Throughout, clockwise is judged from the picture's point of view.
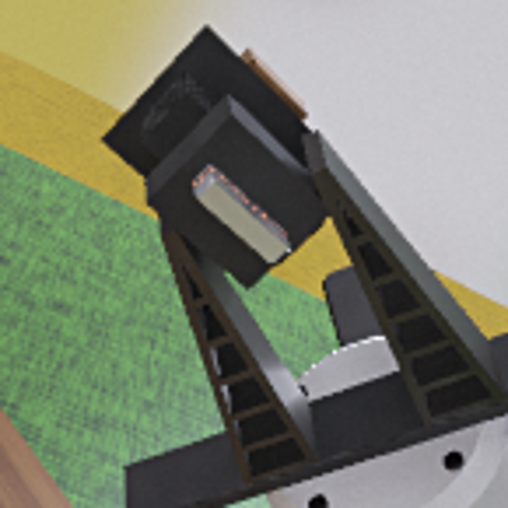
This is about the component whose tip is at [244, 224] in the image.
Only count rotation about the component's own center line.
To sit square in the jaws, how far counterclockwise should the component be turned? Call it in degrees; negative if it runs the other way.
-20.7

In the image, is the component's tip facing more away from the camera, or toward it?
Toward

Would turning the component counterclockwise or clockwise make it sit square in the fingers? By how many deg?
Clockwise, 20.7°
